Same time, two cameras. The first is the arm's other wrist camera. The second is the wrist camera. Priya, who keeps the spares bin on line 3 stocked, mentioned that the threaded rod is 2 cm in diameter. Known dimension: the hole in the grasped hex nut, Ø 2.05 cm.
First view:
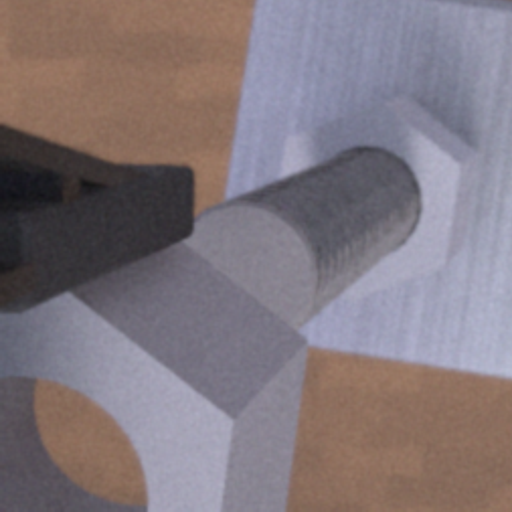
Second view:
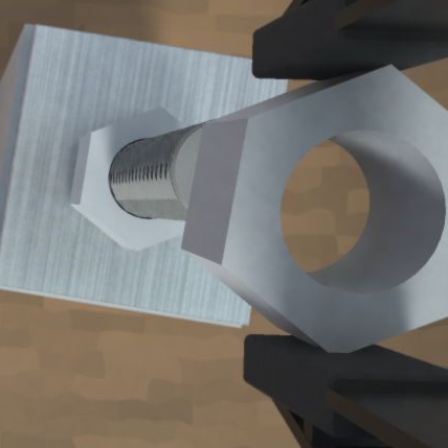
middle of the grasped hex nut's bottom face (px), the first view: [137, 404]
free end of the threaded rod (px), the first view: [240, 277]
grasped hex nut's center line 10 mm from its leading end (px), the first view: [75, 456]
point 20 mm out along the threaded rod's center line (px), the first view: [158, 327]
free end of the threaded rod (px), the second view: [224, 171]
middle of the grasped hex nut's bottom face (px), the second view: [299, 203]
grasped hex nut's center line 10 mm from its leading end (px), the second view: [334, 208]
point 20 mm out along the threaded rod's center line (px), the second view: [271, 167]
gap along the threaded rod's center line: 26.4 mm
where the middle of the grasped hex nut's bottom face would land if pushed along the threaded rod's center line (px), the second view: [231, 202]
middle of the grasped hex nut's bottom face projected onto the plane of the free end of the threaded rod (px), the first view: [250, 322]
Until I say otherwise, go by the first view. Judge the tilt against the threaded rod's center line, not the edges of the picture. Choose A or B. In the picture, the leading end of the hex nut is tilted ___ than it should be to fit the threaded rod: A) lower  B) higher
B
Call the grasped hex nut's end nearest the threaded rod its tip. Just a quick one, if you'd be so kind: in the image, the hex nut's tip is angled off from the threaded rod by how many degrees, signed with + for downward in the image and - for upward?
-3°
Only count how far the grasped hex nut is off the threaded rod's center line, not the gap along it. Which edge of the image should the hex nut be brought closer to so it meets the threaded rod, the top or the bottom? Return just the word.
top
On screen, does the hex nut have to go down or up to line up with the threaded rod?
Up
